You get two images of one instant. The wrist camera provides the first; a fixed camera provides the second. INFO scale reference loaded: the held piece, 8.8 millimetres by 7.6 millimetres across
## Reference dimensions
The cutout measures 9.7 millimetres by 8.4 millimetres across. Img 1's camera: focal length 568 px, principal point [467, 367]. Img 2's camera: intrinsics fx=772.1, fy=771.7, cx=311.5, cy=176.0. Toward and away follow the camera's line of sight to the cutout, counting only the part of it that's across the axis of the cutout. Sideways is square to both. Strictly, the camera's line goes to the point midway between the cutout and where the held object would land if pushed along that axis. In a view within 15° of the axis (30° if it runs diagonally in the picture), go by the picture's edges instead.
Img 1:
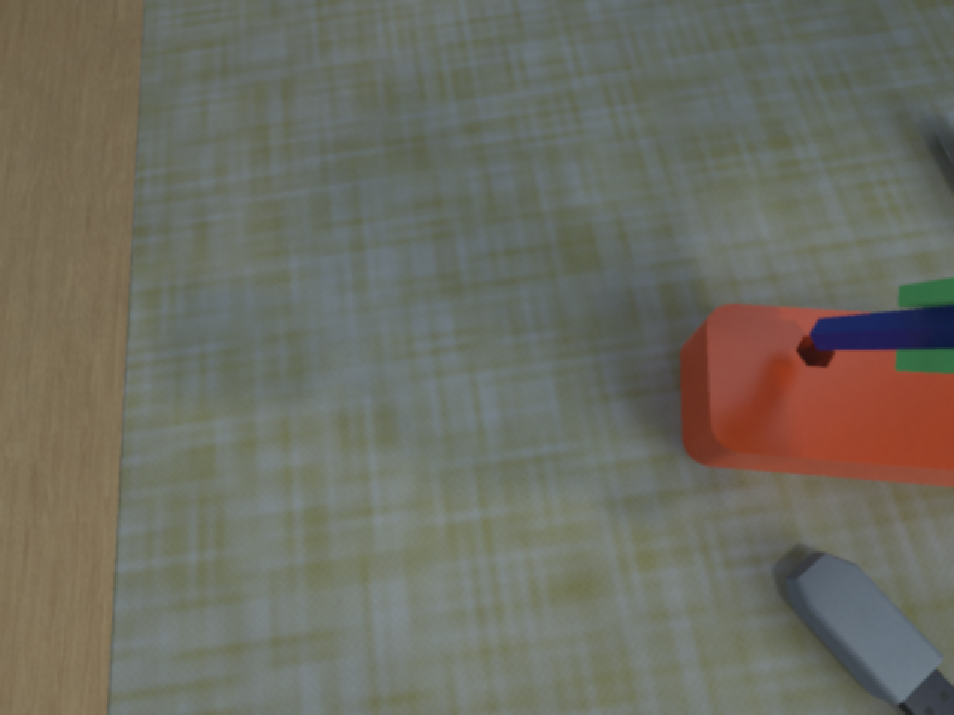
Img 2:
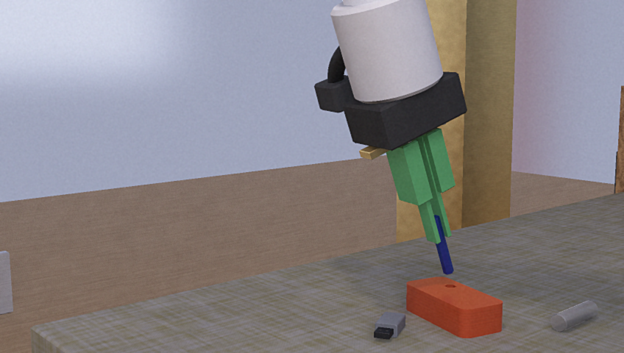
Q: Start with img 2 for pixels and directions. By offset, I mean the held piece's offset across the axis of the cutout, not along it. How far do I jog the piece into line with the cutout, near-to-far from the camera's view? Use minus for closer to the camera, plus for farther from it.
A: -2.5 mm
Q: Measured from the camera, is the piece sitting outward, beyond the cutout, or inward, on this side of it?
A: Outward
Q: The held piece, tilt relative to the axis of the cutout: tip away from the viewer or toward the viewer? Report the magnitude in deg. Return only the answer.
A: 14° away
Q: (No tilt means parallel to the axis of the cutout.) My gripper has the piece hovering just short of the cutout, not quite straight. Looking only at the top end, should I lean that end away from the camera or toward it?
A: Away from the camera.
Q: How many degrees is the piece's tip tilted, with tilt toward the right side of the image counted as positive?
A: 14°
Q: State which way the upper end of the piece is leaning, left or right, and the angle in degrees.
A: Left, 14 degrees
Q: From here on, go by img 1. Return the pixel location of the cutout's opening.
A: [815, 351]
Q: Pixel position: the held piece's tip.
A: [827, 334]
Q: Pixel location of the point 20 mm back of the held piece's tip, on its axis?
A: [886, 331]
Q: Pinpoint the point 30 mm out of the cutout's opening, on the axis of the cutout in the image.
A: [893, 302]
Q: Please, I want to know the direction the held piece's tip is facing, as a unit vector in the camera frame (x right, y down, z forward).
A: [0.03, -0.03, 1.00]
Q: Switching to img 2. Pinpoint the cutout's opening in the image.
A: [450, 286]
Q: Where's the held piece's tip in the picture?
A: [448, 272]
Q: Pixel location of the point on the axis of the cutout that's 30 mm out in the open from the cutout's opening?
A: [451, 250]
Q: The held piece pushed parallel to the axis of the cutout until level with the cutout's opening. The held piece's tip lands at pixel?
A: [448, 285]
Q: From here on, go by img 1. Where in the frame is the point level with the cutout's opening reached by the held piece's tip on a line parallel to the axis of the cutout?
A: [803, 349]
